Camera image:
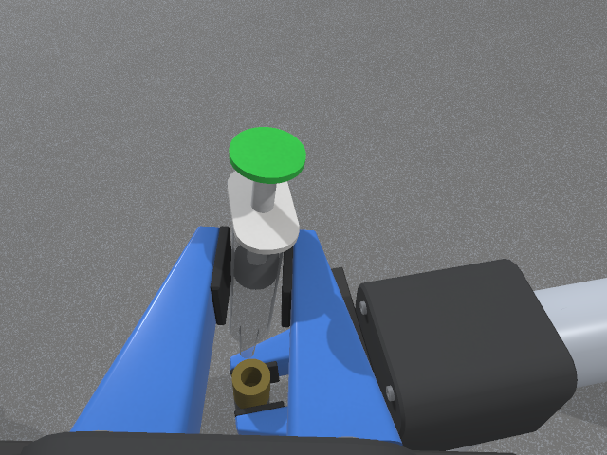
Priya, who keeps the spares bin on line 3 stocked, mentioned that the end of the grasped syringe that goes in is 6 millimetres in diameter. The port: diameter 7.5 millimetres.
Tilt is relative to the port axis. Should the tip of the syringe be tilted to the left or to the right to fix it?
The tip should be tilted to the right.

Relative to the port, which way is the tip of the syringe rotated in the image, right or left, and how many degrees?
Left, 4 degrees

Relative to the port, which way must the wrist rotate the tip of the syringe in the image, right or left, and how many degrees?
Right, 4 degrees

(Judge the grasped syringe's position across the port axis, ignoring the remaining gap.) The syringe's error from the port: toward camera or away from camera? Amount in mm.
Toward camera, 1 mm.

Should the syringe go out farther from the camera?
Yes

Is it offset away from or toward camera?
Toward

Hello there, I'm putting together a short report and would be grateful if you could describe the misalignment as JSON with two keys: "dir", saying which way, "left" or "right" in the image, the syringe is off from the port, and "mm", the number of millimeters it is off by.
{"dir": "left", "mm": 1}

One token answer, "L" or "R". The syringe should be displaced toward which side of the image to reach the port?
R

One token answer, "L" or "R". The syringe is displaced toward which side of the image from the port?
L
